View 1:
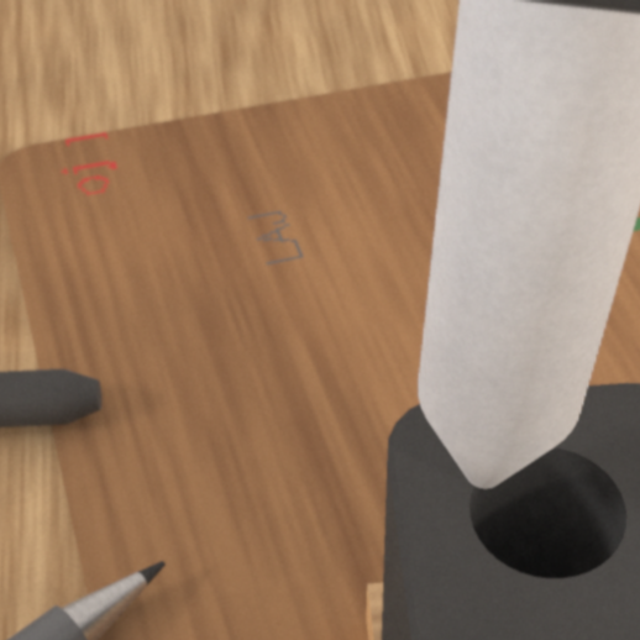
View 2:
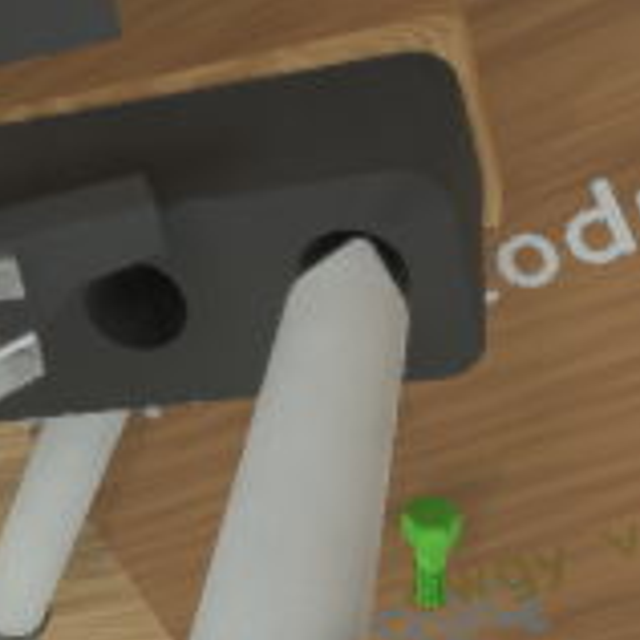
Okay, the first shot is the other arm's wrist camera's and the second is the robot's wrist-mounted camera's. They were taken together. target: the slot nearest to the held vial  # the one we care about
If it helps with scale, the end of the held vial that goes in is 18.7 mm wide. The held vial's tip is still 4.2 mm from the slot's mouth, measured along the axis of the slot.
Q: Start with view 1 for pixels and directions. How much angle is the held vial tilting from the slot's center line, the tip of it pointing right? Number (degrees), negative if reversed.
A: -2
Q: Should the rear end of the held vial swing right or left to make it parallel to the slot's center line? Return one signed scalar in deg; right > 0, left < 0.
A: -2
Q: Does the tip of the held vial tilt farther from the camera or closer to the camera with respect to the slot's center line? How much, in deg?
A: 1° farther
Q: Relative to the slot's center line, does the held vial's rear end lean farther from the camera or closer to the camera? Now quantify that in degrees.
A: 1° closer
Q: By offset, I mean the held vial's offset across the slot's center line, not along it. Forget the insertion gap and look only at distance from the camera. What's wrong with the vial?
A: Too far from the camera.
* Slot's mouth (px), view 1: [548, 510]
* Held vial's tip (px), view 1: [484, 472]
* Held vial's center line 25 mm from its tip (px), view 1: [509, 346]
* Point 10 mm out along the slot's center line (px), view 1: [558, 464]
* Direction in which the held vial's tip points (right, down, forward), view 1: [-0.06, 0.55, 0.83]
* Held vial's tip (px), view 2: [360, 250]
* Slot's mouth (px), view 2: [352, 278]
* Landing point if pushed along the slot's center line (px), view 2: [362, 237]
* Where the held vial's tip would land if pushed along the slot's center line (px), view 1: [481, 491]
